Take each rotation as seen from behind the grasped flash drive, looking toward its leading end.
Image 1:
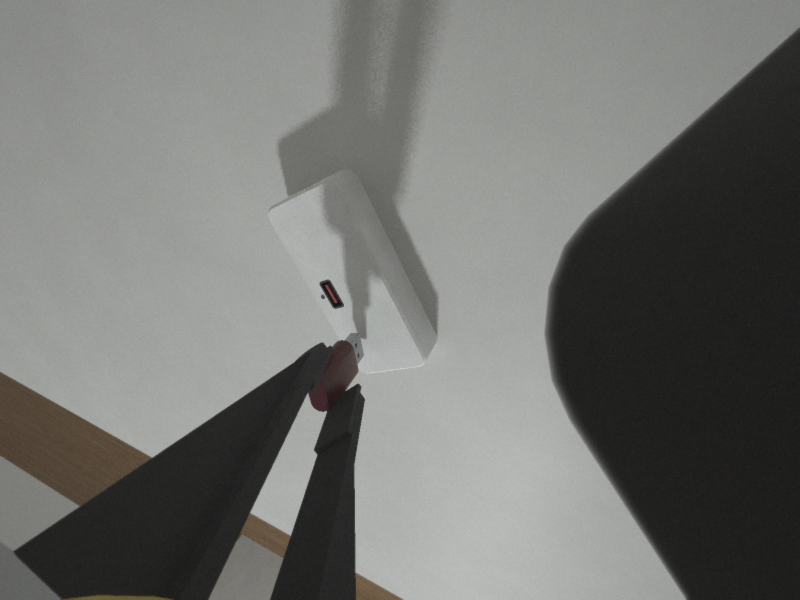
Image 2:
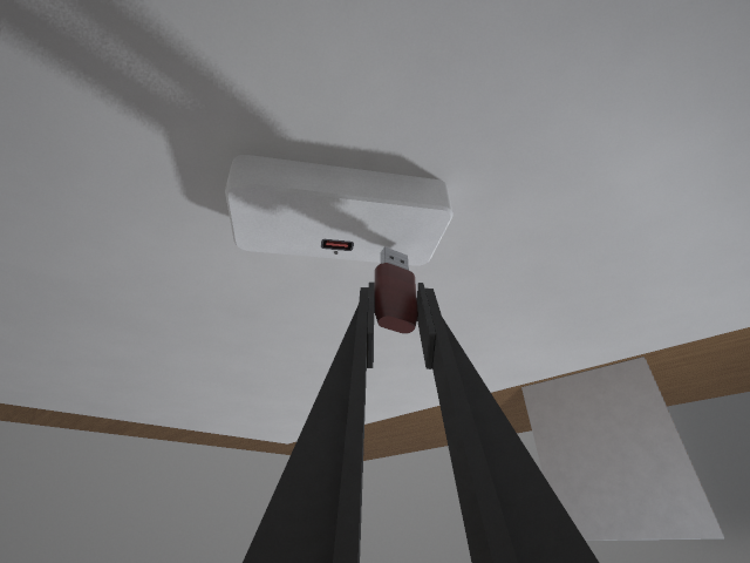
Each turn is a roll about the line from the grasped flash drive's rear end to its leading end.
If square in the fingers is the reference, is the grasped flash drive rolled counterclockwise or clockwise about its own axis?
clockwise
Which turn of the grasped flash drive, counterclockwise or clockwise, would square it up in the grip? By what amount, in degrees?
26° counterclockwise
